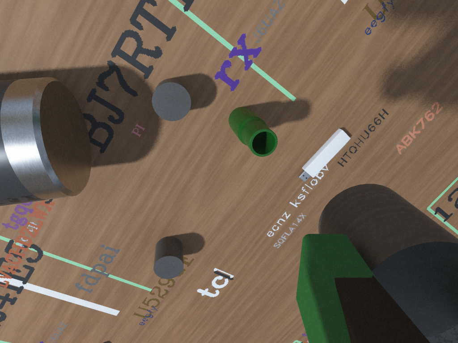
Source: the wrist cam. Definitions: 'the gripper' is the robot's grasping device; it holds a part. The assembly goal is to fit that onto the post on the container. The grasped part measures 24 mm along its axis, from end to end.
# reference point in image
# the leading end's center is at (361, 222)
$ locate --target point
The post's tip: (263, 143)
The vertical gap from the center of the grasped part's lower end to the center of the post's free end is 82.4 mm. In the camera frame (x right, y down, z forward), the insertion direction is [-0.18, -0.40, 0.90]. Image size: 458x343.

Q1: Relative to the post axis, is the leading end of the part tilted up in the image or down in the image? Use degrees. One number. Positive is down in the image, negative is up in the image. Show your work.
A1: Leading end at (361, 222)
20 mm back along its center line: (409, 278)
If it were straight, that would be at (425, 281)
The difference has a component of 4.5 px up in the image
At about 4.2 px/mm, that's 4.5 / 4.2 = 1.1 mm
Its back end leans asin(1.1 / 20) = 3° that way, so its leading end points down in the image
So: +3

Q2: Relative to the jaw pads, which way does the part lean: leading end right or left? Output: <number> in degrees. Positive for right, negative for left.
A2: 0

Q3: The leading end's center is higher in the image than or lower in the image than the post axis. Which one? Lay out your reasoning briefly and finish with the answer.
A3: Leading end at (361, 222), post at (263, 143)
Gap along the axis ≈ 82.4 mm
Pushed straight on, it lands at (265, 134)
Its miss has a component of 8.8 px up in the image
Scale that way ≈ 1.81 px/mm
Offset = 8.8 / 1.81 = 4.9 mm
So: Higher

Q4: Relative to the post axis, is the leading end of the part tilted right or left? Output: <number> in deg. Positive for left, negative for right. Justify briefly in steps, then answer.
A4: Leading end at (361, 222)
20 mm back along its center line: (409, 278)
If it were straight, that would be at (425, 281)
The difference has a component of 16.6 px left
At about 4.62 px/mm, that's 16.6 / 4.62 = 3.6 mm
Its back end leans asin(3.6 / 20) = 10° that way, so its leading end points right
So: -10
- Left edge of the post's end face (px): (249, 144)
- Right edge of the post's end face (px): (277, 142)
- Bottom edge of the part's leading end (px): (354, 258)
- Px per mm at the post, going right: 1.8
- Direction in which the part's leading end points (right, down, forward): [0.00, -0.36, 0.93]
